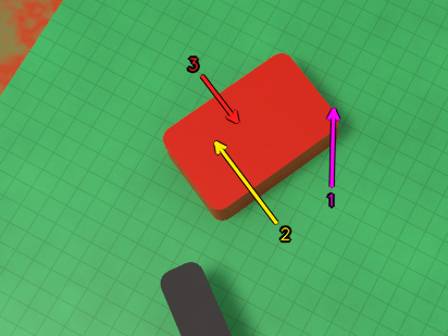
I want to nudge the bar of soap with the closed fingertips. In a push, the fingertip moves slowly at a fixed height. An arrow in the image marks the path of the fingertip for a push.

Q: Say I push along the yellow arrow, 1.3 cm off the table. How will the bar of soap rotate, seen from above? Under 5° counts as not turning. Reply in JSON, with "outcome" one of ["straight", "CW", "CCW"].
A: {"outcome": "CW"}

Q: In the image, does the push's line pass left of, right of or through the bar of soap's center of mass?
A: Left of it

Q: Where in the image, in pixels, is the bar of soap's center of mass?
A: (252, 136)

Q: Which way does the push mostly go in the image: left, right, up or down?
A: up

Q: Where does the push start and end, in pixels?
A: From (276, 222) to (216, 143)
